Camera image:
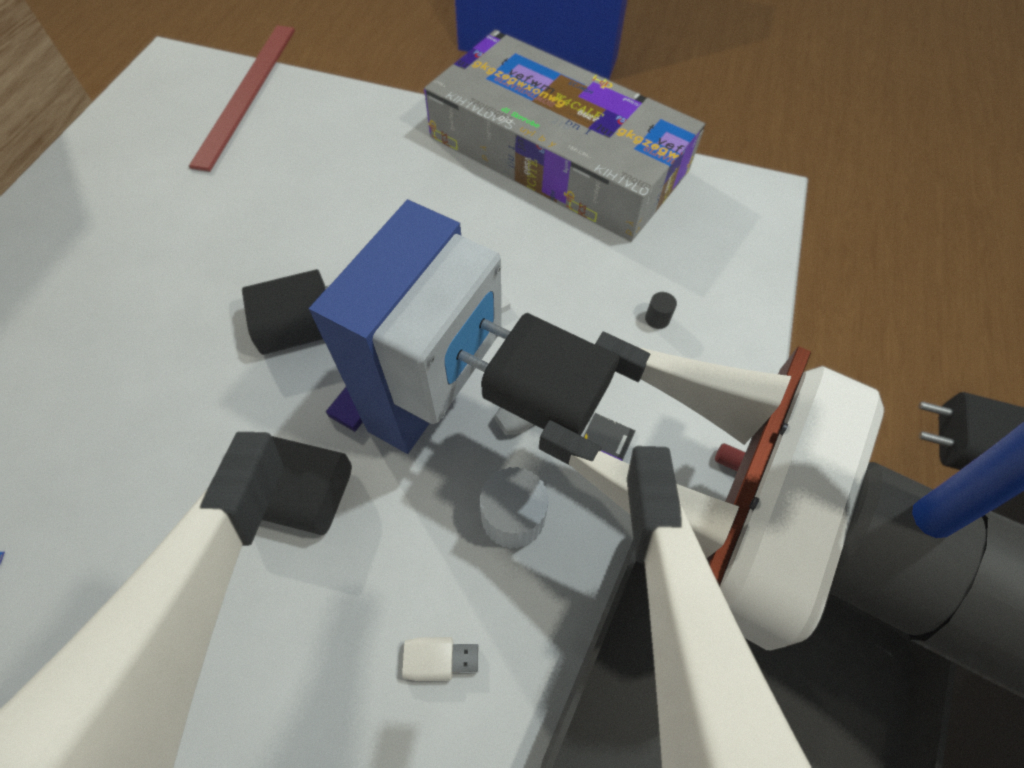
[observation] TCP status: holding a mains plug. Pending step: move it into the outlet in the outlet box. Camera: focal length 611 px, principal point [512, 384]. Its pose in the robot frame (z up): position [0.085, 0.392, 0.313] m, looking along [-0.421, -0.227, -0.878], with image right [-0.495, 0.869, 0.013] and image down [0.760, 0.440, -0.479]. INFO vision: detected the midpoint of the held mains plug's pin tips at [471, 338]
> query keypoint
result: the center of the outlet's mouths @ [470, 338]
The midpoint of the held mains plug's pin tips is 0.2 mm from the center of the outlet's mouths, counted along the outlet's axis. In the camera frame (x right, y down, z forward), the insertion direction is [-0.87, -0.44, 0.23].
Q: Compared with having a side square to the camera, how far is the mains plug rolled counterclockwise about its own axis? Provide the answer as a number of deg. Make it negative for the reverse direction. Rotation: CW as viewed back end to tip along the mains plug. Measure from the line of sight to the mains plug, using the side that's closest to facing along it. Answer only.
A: -28
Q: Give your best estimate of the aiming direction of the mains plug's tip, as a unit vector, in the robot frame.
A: [0.00, -1.00, 0.00]
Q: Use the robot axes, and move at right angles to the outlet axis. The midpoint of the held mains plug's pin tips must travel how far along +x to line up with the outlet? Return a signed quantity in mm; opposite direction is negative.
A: 0.3
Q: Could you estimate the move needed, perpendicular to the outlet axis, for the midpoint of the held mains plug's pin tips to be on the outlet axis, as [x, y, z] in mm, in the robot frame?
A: [0.3, 0.0, 0.2]
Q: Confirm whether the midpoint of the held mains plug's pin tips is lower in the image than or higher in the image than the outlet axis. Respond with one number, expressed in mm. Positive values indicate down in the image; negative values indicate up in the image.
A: -0.2
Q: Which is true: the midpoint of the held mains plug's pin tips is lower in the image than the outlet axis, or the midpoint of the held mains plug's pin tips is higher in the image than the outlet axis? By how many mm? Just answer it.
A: higher, 0.2 mm
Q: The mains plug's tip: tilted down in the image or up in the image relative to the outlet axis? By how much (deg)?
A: 0°
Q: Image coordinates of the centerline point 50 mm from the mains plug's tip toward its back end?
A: [572, 388]
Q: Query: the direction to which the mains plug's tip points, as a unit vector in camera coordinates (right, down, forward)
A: [-0.87, -0.44, 0.23]
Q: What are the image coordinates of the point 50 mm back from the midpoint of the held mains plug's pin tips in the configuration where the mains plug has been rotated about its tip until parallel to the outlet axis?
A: [572, 388]
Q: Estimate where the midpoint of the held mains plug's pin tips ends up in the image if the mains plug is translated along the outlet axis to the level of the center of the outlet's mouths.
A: [471, 338]
